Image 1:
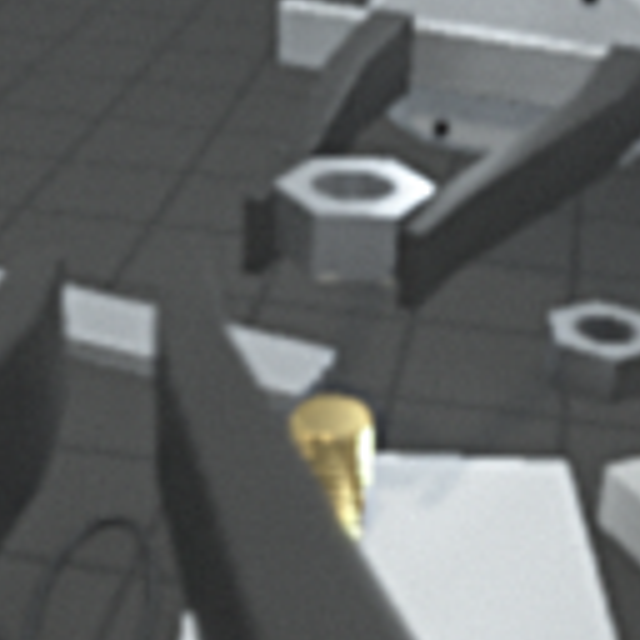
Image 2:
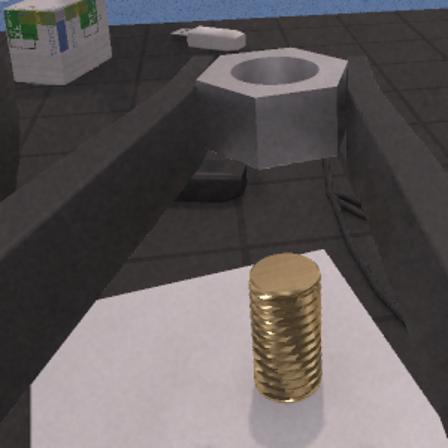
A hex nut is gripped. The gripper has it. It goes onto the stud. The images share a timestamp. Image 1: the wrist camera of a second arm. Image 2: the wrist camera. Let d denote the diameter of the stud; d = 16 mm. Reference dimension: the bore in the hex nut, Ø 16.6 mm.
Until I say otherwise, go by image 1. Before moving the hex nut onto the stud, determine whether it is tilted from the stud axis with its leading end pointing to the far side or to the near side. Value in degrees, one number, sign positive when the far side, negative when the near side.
0
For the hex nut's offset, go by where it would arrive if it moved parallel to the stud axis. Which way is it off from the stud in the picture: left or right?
Right
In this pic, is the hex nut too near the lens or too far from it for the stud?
Too far
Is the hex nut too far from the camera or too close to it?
Too far from the camera, by 5 mm.
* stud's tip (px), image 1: (331, 415)
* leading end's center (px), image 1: (350, 251)
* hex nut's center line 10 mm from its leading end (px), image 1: (353, 203)
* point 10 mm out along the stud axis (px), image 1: (334, 372)
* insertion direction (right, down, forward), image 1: [-0.03, 0.88, 0.47]
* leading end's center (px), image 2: (277, 136)
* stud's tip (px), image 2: (284, 271)
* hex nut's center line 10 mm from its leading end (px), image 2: (275, 88)
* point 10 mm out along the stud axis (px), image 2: (283, 231)
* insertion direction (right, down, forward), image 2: [0.00, 0.94, 0.34]
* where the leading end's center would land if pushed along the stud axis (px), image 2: (282, 285)
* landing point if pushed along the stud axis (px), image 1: (340, 404)
